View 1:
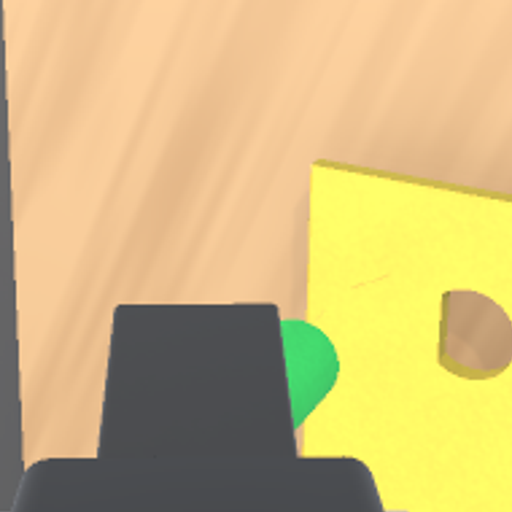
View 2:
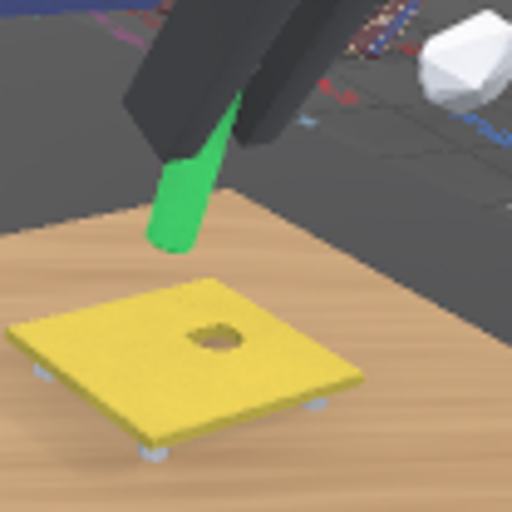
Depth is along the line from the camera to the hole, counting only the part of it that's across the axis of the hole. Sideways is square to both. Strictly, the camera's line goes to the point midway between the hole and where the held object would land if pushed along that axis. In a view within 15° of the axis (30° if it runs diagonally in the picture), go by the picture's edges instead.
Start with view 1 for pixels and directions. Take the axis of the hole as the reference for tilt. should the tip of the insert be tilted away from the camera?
no
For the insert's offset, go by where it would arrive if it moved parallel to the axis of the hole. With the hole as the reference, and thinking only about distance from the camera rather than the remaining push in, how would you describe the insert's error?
Further from the camera than the target
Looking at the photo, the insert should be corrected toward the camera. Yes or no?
Yes
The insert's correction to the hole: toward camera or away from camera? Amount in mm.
Toward camera, 8.5 mm.
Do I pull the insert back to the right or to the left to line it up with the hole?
right
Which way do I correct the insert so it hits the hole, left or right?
right
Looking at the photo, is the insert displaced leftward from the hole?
Yes
